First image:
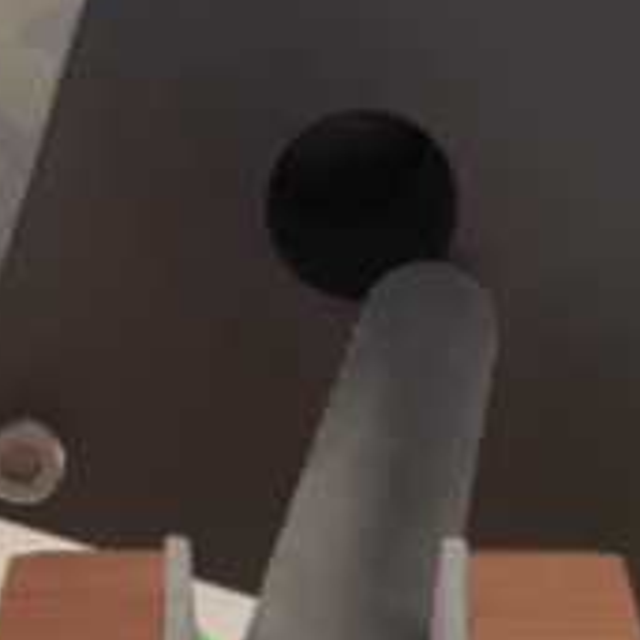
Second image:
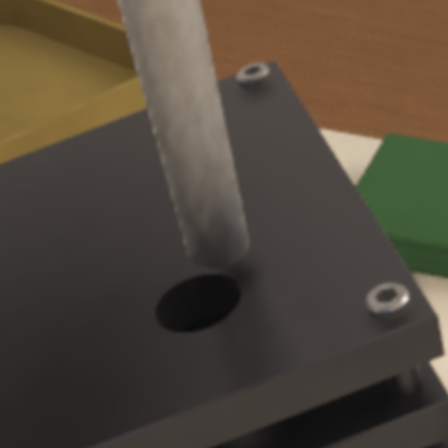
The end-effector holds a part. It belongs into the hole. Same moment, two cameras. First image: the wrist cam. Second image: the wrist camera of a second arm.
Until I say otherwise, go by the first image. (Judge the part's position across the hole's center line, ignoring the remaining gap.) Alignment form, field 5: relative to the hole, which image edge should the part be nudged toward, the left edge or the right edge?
Left edge
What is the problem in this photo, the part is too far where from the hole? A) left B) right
B
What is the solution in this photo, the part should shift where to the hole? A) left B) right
A
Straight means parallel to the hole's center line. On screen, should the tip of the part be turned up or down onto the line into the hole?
down
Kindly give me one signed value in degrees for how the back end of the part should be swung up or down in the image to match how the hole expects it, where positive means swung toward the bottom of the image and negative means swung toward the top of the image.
-2°
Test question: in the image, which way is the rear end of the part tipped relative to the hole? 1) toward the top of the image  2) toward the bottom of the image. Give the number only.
2
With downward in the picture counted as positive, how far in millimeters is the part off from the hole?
+8 mm
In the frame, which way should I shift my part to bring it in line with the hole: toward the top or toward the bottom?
top
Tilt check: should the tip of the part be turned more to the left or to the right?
left
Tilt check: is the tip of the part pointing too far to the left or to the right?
right
